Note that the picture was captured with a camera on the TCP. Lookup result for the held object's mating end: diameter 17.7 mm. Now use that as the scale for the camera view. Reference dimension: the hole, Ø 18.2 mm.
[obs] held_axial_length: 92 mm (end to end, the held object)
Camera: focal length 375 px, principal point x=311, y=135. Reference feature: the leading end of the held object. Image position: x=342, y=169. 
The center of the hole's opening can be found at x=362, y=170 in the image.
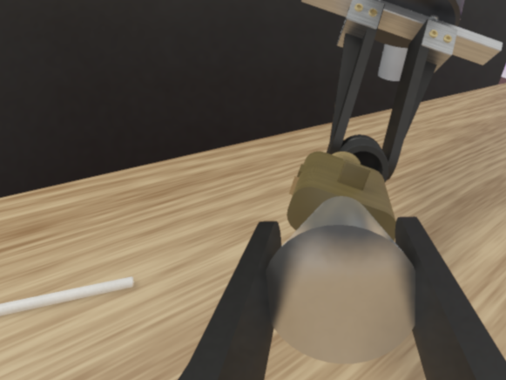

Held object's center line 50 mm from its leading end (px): x=341, y=216
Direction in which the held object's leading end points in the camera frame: [0.09, -0.23, 0.97]
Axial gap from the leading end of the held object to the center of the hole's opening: 1 mm
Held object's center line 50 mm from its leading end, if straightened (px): x=347, y=214
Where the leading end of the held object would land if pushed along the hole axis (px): x=342, y=169
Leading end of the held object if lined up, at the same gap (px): x=362, y=170

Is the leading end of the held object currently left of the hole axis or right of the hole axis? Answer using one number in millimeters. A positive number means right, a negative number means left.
-9

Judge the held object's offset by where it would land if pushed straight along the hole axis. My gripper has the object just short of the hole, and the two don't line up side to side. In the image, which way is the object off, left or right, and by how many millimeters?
Left, 9 mm

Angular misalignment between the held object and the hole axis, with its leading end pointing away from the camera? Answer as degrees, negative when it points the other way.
-0.5

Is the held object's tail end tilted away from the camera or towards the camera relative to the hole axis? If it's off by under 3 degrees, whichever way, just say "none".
none

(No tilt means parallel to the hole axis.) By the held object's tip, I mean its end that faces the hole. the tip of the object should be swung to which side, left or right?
left

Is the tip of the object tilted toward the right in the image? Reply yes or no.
yes

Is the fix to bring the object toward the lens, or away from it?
Away from the lens, 2 mm.

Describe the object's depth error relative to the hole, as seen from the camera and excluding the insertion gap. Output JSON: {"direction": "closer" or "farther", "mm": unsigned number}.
{"direction": "closer", "mm": 2}
